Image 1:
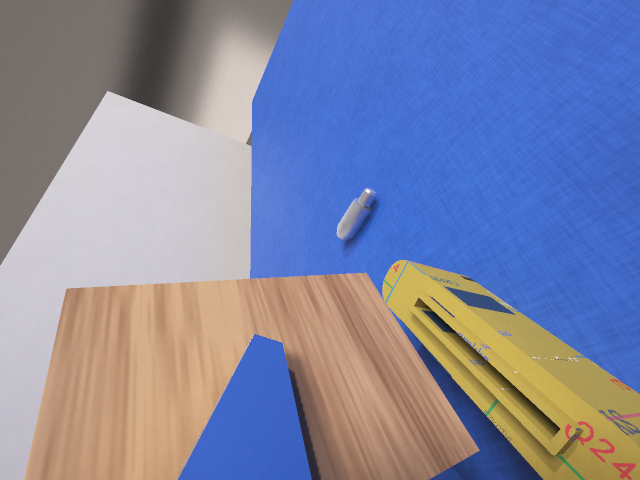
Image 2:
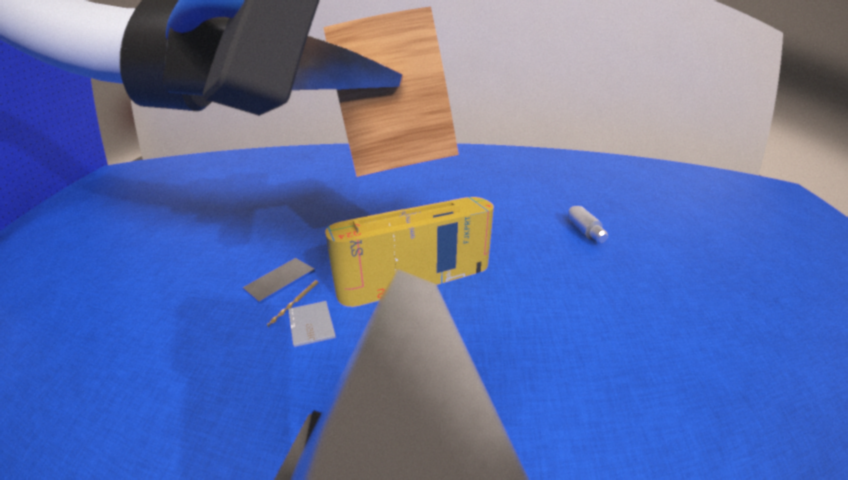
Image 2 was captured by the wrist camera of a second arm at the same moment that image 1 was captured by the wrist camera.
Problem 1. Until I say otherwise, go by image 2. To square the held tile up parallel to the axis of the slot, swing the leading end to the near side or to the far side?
Far side
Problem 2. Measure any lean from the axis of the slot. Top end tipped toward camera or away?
away
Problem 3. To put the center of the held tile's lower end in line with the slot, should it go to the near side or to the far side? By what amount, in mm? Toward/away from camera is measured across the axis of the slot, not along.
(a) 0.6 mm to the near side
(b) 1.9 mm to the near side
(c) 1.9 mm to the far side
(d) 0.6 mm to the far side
d
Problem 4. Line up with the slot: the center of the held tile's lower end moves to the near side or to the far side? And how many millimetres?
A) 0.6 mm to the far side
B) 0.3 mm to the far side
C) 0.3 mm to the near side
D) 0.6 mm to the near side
A
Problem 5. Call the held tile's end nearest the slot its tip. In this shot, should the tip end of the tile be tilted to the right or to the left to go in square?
It should be tilted to the left.
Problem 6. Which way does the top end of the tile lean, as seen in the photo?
Left
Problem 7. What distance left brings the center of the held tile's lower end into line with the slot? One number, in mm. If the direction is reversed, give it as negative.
0.5
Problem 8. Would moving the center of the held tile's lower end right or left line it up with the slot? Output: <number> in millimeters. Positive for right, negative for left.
-0.5
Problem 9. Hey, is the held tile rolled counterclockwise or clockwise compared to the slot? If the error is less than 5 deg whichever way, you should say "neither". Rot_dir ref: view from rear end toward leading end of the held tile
Clockwise
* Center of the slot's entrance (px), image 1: (469, 352)
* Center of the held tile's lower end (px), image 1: (409, 345)
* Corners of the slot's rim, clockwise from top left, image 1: (418, 297), (560, 428), (550, 440), (413, 306)
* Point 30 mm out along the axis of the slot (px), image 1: (407, 347)
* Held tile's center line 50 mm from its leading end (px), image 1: (248, 382)
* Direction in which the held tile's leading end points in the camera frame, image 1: [0.86, 0.01, 0.51]
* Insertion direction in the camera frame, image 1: [0.85, 0.22, 0.47]
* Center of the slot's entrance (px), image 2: (408, 212)
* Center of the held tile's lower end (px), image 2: (407, 165)
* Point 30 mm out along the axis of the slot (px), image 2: (406, 163)
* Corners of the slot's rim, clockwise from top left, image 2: (357, 220), (451, 202), (455, 204), (359, 223)
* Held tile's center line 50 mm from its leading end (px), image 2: (389, 76)
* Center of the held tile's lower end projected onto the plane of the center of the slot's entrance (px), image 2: (409, 212)
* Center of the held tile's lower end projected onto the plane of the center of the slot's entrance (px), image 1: (470, 350)
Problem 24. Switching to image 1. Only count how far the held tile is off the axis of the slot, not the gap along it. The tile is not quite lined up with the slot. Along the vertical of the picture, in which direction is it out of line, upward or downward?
Upward
